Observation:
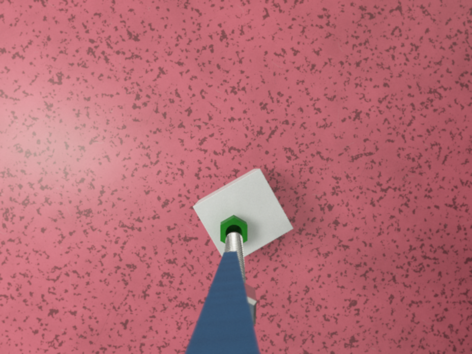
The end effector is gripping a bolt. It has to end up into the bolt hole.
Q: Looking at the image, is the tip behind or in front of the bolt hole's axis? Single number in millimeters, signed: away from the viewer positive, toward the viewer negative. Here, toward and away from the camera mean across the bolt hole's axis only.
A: -3.1
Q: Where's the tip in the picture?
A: (234, 239)
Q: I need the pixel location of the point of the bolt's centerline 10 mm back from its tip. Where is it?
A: (234, 249)
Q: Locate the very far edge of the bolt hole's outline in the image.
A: (234, 241)
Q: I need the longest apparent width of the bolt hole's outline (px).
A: 17 px
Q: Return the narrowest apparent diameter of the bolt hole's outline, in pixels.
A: 17 px
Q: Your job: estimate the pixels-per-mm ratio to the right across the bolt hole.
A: 1.5
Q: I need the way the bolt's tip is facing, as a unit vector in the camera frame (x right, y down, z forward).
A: [0.00, -0.20, 0.98]
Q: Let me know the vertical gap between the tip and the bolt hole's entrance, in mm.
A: 22.7 mm
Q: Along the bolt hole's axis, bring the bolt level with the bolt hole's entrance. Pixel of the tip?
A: (233, 228)
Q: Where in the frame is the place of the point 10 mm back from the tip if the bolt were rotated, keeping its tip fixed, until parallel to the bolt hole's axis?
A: (234, 246)
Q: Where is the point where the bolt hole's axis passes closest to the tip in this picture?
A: (235, 245)
